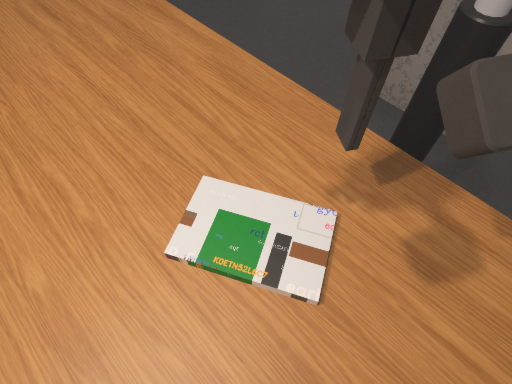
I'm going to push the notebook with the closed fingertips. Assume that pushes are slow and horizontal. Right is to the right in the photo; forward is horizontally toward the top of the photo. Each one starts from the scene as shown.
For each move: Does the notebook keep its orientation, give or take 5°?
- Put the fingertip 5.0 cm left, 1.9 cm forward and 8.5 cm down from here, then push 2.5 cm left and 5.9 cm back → Yes
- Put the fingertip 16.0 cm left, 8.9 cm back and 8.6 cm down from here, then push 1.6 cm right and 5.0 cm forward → No
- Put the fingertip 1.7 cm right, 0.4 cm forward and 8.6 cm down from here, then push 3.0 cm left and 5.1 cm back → No
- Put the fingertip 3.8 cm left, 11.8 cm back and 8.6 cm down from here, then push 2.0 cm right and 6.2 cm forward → No
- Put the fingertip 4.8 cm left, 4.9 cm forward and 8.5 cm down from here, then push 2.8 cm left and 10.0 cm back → Yes
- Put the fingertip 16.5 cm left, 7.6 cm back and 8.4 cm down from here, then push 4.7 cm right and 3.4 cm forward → No
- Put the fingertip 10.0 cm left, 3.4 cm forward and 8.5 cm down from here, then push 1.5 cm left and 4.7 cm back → No
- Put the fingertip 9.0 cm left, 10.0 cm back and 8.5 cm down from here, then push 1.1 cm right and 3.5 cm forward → Yes
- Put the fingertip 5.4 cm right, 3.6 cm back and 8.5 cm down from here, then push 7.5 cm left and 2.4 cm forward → No
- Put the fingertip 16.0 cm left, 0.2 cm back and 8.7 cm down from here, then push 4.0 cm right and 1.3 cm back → Yes
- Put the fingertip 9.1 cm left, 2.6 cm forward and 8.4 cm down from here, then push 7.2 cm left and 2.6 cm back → No
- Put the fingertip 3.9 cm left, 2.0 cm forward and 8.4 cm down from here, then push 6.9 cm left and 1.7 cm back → No
